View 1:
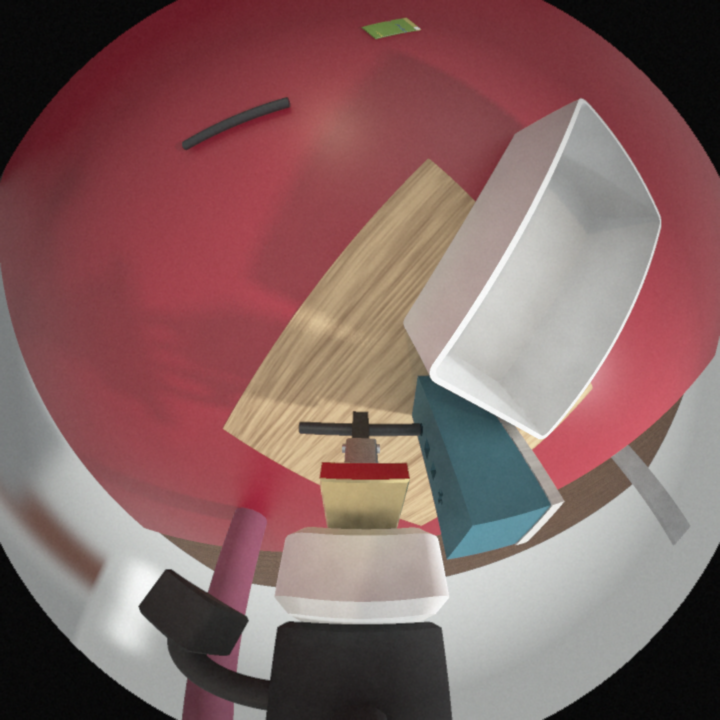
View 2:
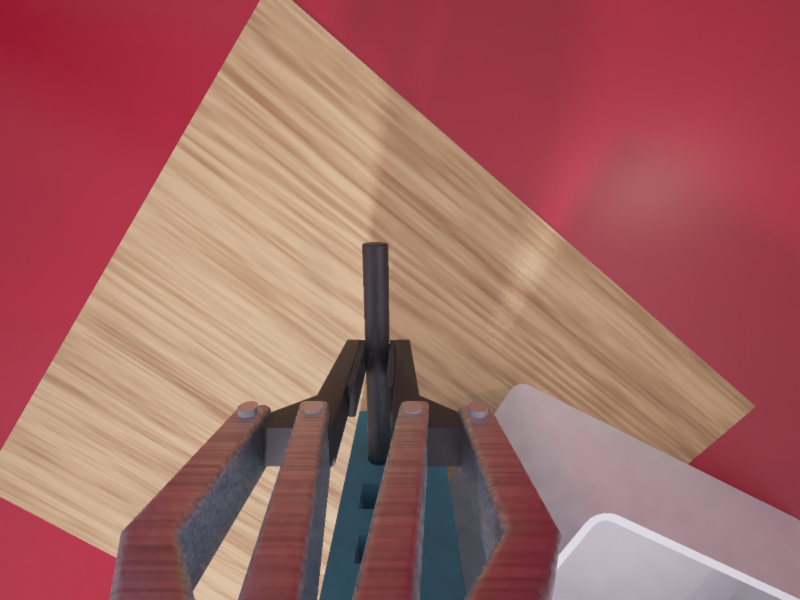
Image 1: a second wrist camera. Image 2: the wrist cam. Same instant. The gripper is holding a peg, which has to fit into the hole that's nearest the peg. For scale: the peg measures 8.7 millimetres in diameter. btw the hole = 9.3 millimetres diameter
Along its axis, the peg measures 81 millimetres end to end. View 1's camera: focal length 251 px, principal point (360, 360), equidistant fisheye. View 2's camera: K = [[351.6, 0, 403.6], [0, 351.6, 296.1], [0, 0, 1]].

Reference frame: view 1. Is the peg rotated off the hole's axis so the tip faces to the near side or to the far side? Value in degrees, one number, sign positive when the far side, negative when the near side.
0
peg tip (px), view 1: (419, 429)
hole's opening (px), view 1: (421, 429)
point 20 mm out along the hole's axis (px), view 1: (392, 430)
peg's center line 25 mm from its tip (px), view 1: (383, 429)
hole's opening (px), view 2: (379, 456)
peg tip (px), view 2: (379, 454)
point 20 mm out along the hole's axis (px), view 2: (378, 411)
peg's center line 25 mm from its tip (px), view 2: (378, 396)
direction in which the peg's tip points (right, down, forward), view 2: [0.00, 0.97, 0.26]
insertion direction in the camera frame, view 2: [0.00, 0.97, 0.26]
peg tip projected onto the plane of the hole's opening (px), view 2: (379, 456)
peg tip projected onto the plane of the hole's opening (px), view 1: (421, 429)
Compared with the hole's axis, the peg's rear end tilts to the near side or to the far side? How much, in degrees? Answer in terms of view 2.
0°
